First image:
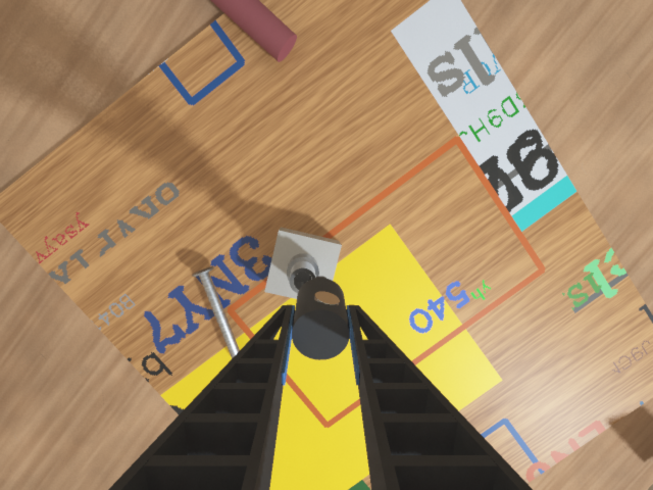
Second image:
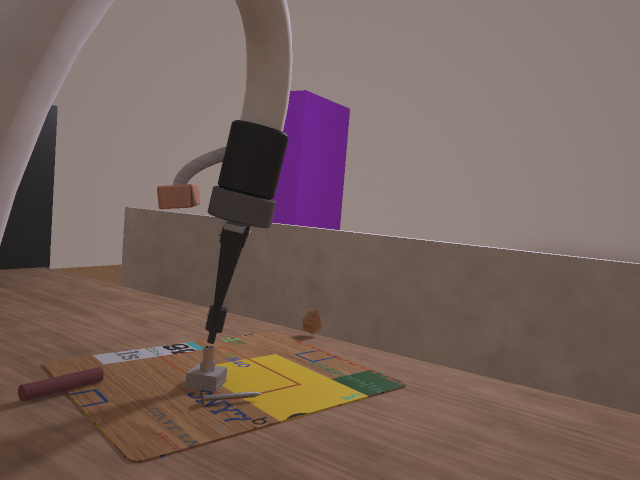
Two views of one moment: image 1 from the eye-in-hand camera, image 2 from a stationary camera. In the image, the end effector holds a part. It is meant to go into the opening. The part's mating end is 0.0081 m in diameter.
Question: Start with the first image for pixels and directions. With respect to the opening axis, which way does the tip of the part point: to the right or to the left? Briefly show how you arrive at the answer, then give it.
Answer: Tip at [320, 284]
30 mm back along its center line: [320, 320]
If it were straight, that would be at [324, 307]
The difference has a component of 5.2 px to the left
At about 2.85 px/mm, that's 5.2 / 2.85 = 1.8 mm
Its back end leans asin(1.8 / 30) = 3° that way, so its tip points to the right
Final answer: Right
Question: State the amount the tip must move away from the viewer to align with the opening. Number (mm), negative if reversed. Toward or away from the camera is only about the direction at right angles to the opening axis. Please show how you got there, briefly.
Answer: The first image: tip at [320, 284], opening at [302, 281]
The second image: tip at [210, 342], opening at [209, 347]
Let g be the gap along the axis, d the offset away from the first image's camera, and s the offset to the right in the first image
s ≈ 7.8 mm
In the first image it looks 1.1 mm out along the axis: 0.26 g + 0.96 d - 0.1 s = 1.1
In the second image it looks 4.9 mm out along the axis: 0.96 g - 0.01 d + 0.28 s = 4.9
Solving: g = 2.8 mm, d = 1.2 mm
Final answer: -1.2
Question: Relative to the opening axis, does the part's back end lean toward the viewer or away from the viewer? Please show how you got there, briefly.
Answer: If it were straight, the part would be seen about 16° from end-on
It's seen about 25° from end-on
Its back end leans 25 - 16 = 9° away from the viewer, so its tip points toward the viewer
Final answer: Away
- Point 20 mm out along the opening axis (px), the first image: [302, 294]
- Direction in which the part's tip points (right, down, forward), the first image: [0.00, -0.30, 0.95]
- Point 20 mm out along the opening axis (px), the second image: [210, 328]
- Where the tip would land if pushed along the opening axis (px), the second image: [210, 344]
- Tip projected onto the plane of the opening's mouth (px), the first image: [320, 282]
